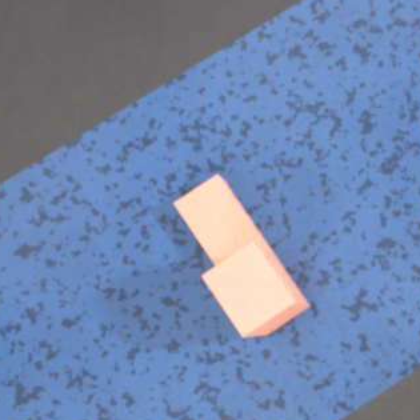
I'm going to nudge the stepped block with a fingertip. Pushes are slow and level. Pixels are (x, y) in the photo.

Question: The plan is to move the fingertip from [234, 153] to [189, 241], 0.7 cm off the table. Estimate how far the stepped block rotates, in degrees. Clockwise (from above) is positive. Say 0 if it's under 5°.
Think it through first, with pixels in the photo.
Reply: In the photo, it goes mostly down.
The center of mass is at [251, 274]. Projected to the push's height, it's at [257, 277].
The push's line passes left of the center of mass.
Pushing down, left of the center of mass, turns it counterclockwise.
Answer: -37
